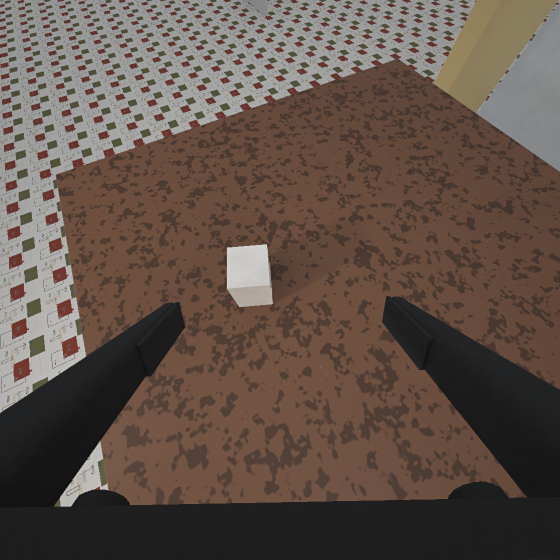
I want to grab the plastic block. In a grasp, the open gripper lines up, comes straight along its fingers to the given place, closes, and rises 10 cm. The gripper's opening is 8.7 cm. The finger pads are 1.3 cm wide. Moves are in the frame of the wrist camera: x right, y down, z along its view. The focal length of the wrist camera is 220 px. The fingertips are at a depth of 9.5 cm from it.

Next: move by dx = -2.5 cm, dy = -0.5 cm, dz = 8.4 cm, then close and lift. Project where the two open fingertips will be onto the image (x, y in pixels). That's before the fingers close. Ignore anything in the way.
(197, 292) and (304, 289)

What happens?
It's held firmly, and lifts cleanly.
